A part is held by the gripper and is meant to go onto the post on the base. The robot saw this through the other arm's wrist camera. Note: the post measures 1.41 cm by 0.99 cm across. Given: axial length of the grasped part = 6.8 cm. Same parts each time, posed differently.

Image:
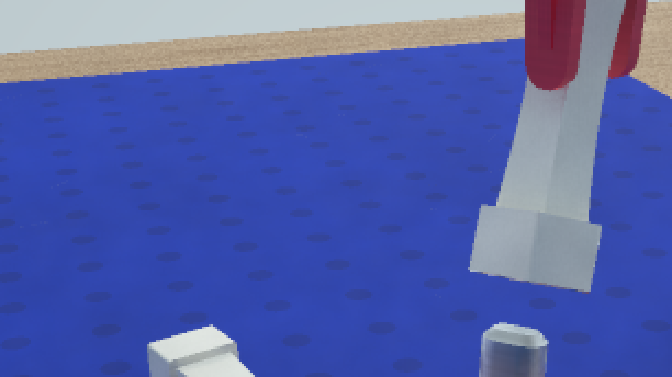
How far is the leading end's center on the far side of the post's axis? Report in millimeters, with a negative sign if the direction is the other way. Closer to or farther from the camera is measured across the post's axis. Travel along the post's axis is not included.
2

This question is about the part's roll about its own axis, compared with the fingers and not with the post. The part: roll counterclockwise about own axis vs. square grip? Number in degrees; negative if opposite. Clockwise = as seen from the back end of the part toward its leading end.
-16

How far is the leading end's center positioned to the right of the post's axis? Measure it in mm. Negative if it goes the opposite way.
2
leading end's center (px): (528, 282)
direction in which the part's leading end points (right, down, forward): [-0.18, 0.98, 0.06]
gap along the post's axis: 10 mm

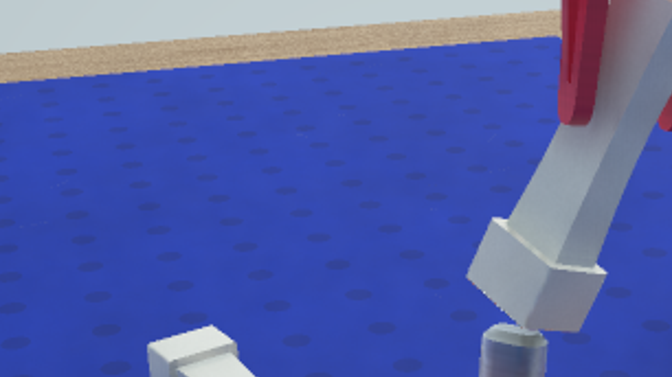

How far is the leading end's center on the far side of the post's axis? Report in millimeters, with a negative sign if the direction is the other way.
2

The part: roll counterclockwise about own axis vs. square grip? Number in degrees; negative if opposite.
23

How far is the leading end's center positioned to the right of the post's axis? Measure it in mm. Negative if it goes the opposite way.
1
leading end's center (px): (521, 304)
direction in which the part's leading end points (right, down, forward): [-0.38, 0.85, 0.37]
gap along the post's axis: 5 mm

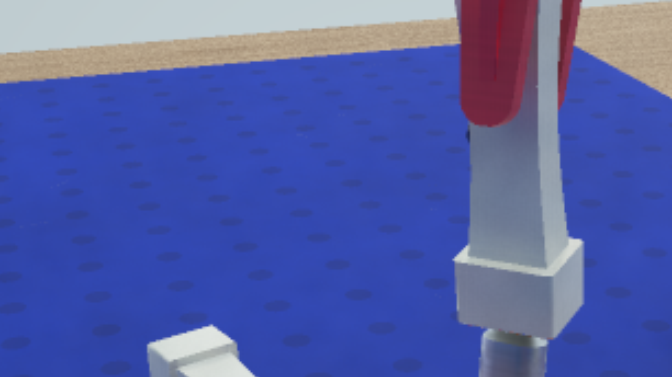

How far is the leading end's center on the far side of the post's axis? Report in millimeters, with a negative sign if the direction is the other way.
-5

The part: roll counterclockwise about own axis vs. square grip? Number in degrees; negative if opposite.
0

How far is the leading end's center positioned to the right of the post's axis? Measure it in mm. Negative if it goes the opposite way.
1
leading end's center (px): (521, 312)
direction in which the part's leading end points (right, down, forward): [0.06, 0.87, 0.50]
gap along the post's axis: 5 mm

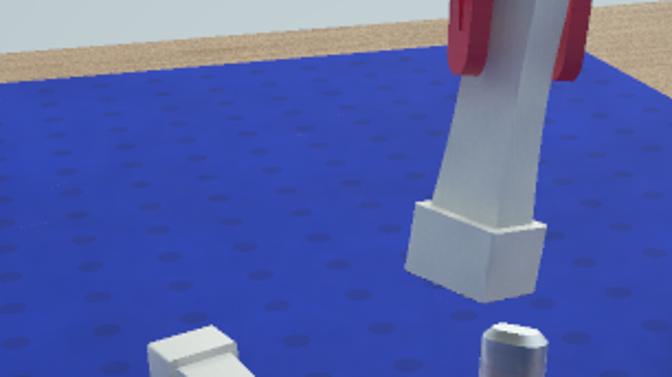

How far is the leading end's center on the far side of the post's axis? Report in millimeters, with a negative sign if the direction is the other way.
-8

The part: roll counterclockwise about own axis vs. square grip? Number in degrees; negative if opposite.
28

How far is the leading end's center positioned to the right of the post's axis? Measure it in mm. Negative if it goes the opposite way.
-10
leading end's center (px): (469, 281)
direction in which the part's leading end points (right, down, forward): [-0.17, 0.93, 0.33]
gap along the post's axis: 11 mm

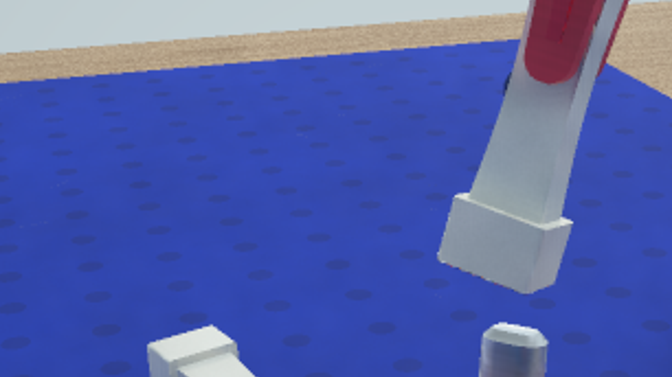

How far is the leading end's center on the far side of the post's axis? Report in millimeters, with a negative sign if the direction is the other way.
5

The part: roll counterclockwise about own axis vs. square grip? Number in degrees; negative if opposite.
0

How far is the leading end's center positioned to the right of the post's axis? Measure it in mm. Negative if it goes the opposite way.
-5
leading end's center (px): (495, 272)
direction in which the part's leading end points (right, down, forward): [-0.26, 0.92, 0.30]
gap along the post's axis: 11 mm

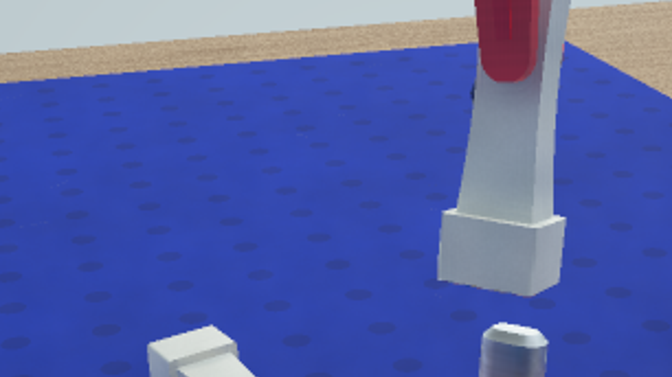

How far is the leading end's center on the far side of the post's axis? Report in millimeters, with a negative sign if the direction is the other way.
2

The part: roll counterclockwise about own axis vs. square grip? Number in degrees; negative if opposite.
-1

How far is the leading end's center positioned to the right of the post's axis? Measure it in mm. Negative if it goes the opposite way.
-5
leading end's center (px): (498, 281)
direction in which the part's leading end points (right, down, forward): [-0.08, 0.96, 0.27]
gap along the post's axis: 9 mm
